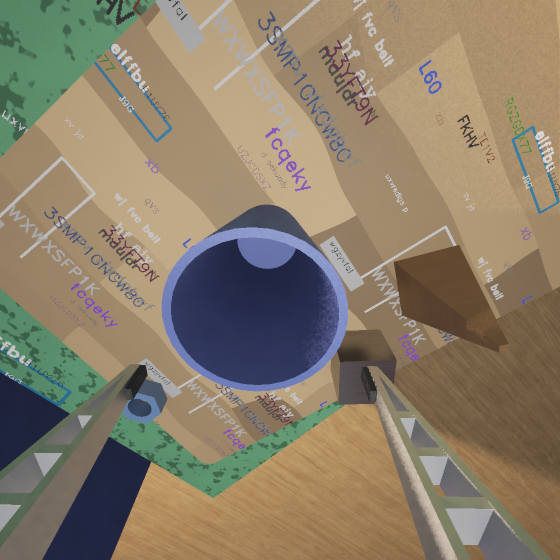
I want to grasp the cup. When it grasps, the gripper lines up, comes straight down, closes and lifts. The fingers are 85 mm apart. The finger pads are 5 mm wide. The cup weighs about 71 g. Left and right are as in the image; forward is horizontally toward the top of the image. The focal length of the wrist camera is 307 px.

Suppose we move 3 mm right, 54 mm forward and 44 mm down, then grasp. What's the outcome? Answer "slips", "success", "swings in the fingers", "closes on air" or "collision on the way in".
slips

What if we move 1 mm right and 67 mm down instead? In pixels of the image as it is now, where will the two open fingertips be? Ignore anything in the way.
(194, 296) and (336, 297)

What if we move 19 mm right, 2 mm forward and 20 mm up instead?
(178, 403) and (432, 405)

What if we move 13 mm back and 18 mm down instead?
(167, 367) and (348, 369)

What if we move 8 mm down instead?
(155, 356) and (356, 358)

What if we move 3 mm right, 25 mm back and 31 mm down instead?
(184, 369) and (347, 370)

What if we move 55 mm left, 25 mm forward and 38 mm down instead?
(56, 275) and (232, 277)
